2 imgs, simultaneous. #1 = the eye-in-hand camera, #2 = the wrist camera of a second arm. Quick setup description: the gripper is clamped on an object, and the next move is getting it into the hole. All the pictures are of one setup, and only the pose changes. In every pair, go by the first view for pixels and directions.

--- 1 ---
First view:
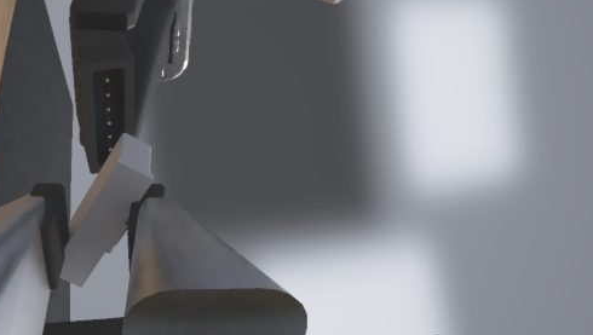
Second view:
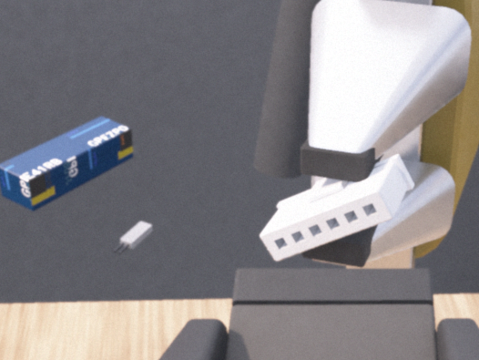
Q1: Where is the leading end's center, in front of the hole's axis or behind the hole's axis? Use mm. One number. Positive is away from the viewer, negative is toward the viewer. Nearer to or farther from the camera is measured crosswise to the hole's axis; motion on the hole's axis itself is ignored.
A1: 1.8

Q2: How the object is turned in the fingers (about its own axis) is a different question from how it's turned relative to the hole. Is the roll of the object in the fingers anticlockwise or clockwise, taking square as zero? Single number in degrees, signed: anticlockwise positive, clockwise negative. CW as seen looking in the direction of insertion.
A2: -31

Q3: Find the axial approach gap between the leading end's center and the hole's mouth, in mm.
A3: 20.5

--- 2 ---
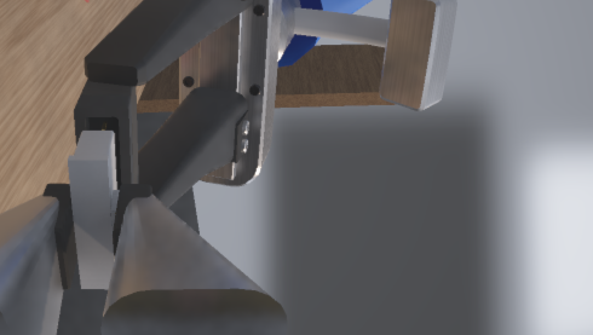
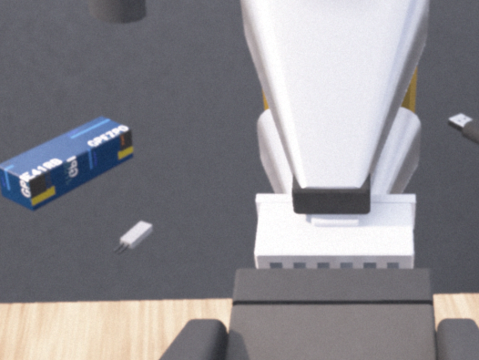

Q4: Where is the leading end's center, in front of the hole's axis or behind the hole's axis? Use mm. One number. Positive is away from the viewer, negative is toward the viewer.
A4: 0.2

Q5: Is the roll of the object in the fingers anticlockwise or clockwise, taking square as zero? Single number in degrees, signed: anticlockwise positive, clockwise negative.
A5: 0

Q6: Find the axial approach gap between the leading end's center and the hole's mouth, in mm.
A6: 5.8

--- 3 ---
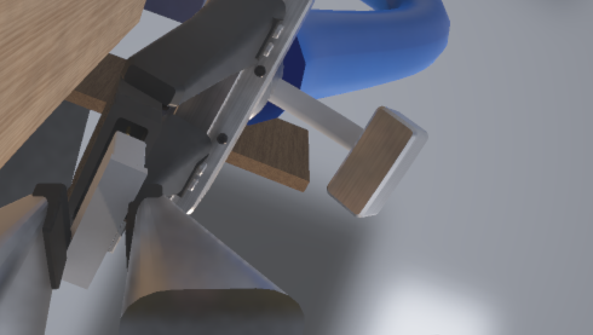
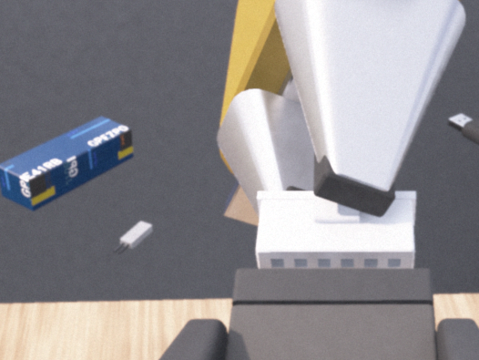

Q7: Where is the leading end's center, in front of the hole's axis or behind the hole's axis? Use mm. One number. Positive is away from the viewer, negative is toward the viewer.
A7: 0.0

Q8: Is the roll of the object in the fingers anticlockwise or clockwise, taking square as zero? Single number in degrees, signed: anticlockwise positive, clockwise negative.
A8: -26

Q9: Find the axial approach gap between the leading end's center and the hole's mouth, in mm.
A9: 6.6

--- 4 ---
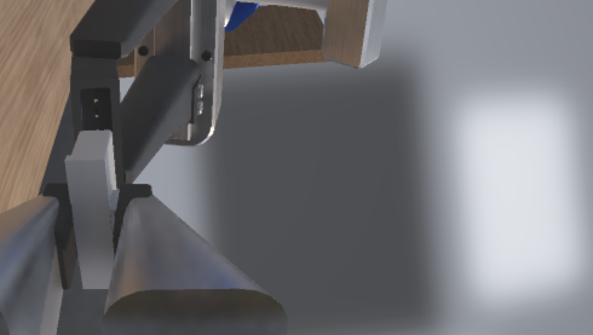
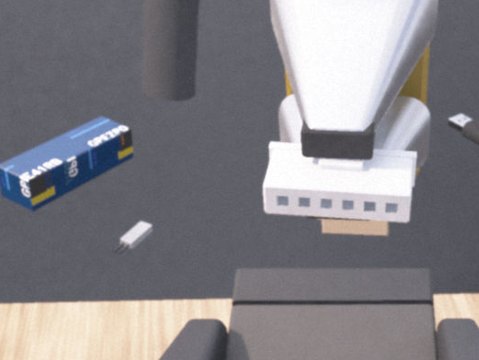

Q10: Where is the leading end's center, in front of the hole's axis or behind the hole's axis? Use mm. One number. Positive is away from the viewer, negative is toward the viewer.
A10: 0.1

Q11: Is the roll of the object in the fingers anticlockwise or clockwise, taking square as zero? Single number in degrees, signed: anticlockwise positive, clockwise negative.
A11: 2

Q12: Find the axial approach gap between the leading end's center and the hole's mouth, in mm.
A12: 21.8
